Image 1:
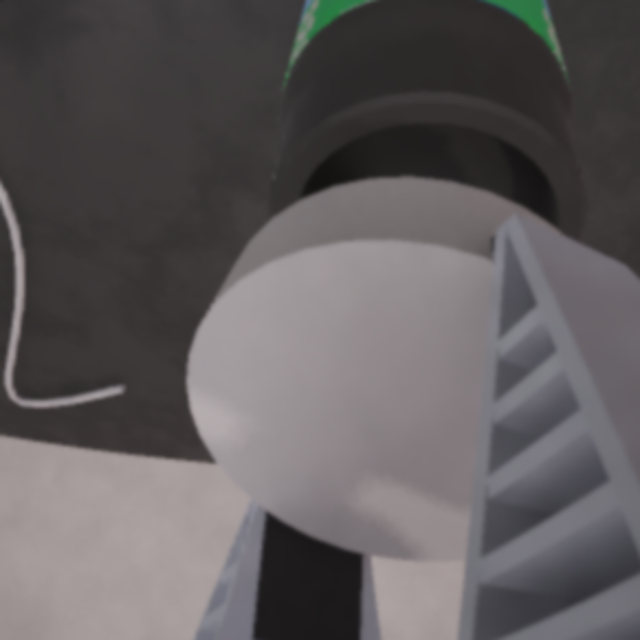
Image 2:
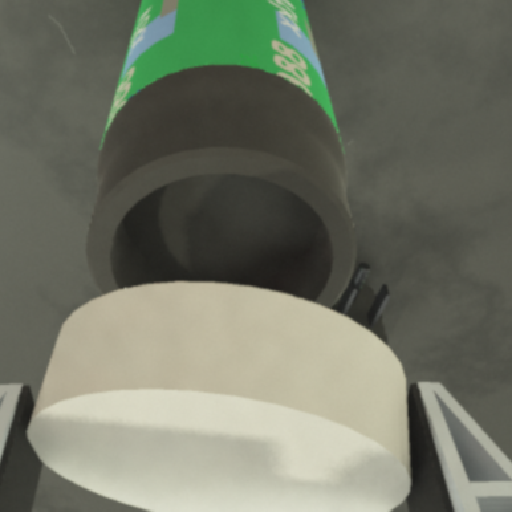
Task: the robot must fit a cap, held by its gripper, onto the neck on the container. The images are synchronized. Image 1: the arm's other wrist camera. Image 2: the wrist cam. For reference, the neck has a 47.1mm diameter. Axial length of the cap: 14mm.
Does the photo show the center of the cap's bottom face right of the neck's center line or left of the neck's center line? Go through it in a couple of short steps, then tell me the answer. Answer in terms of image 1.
Leading end at x=416, y=355, neck at x=427, y=230
Gap along the axis ≈ 22.7 mm
Pushed straight on, it lands at x=417, y=231
Its miss has a component of 10.9 px left
Scale that way ≈ 6.87 px/mm
Offset = 10.9 / 6.87 = 1.6 mm
Answer: left

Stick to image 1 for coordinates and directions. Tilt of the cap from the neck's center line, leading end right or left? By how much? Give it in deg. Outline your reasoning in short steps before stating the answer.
Leading end at x=416, y=355
10 mm back along its center line: x=406, y=408
If it were straight, that would be at x=416, y=421
The difference has a component of 9.8 px left
At about 8.62 px/mm, that's 9.8 / 8.62 = 1.1 mm
Its back end leans asin(1.1 / 10) = 6° that way, so its leading end points right
Answer: right, 6 degrees

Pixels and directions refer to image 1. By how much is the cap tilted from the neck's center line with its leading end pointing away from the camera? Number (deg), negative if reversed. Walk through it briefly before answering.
If it were straight, the cap would be seen about 53° from end-on
It's seen about 40° from end-on
Its back end leans 53 - 40 = 13° closer to the camera, so its leading end points farther from the camera
Answer: 13
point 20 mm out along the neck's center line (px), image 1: x=429, y=337
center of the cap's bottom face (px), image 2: x=228, y=376
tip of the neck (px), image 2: x=222, y=264
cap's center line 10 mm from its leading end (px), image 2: x=219, y=444
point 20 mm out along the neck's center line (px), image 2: x=221, y=356
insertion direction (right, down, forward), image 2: [-0.02, -0.60, 0.80]
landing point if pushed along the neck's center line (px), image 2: x=228, y=269
